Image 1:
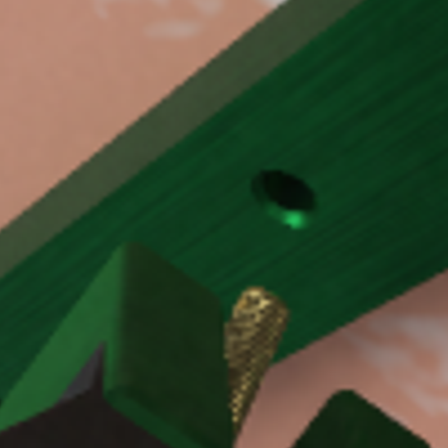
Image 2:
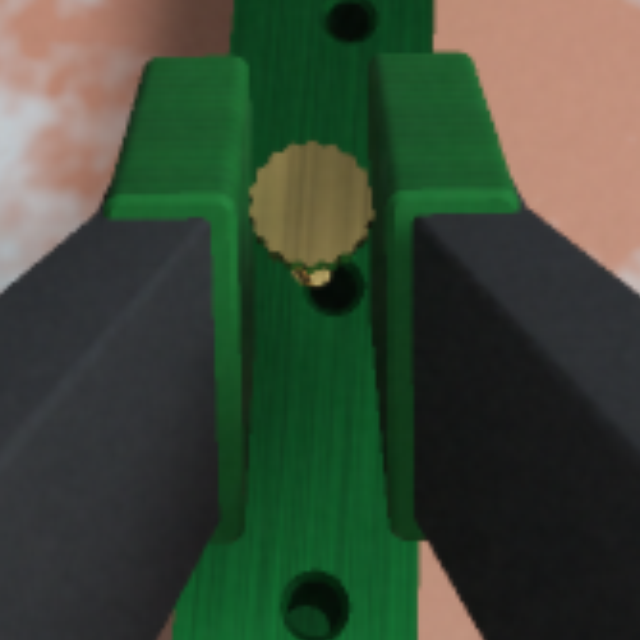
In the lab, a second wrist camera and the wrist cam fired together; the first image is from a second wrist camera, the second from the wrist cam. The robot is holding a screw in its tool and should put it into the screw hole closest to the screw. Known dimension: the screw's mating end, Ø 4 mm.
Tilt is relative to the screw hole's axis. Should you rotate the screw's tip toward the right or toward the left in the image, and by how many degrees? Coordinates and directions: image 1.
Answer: Toward the right, 5°
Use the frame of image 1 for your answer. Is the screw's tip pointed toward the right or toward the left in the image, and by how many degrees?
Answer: Toward the left, 5°
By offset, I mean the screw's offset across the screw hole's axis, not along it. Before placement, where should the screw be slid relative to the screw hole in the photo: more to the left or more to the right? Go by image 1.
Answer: It should be slid more to the left.
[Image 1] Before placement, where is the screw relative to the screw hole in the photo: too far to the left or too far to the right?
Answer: It's too far to the right.
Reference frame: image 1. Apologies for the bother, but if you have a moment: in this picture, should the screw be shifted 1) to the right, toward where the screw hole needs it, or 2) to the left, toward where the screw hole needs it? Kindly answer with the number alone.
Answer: 2
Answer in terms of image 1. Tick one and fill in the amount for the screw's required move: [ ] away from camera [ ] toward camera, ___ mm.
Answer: Away from camera, 1.1 mm
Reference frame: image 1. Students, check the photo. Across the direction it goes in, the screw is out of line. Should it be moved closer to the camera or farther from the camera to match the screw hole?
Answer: Farther
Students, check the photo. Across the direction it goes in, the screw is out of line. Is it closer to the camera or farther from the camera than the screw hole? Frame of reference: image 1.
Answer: Closer
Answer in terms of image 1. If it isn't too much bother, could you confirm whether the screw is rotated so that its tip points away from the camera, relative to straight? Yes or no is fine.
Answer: Yes
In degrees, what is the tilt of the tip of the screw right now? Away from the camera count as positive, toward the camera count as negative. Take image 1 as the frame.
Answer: +7°
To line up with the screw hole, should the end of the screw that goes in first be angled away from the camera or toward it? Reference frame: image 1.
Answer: toward
